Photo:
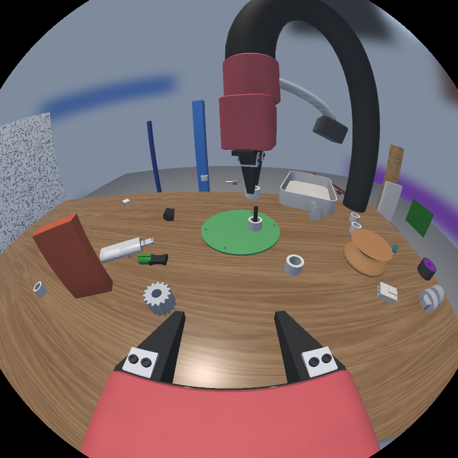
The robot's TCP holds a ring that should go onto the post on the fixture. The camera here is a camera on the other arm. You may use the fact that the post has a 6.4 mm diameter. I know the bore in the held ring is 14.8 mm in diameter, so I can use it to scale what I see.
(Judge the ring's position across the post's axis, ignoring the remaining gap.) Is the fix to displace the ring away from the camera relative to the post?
No
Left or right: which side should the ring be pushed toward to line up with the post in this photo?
right
